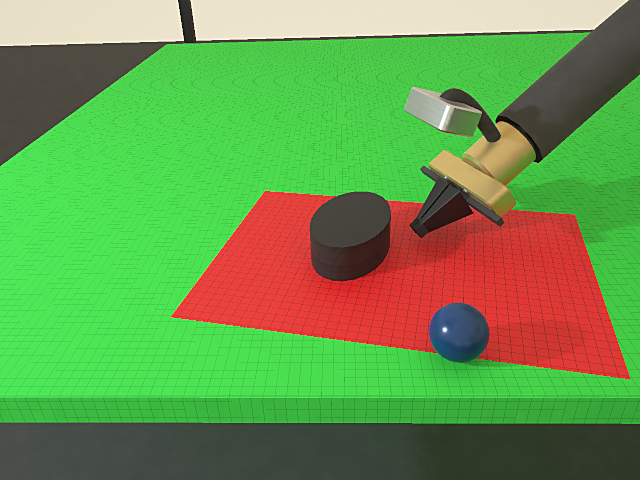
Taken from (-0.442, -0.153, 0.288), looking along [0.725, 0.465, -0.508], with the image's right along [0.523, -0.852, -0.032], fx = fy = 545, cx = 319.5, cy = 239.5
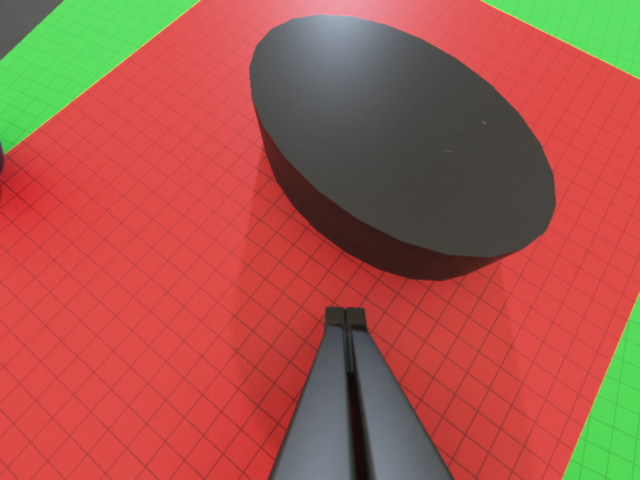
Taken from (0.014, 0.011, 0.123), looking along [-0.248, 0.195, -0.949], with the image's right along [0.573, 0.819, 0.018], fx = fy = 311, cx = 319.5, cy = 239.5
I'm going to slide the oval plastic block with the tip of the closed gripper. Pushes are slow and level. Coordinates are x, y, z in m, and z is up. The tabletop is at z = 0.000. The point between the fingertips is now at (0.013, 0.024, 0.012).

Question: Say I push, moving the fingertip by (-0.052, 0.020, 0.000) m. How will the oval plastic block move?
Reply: It slides, and turns clockwise by about 20° (seen from above).
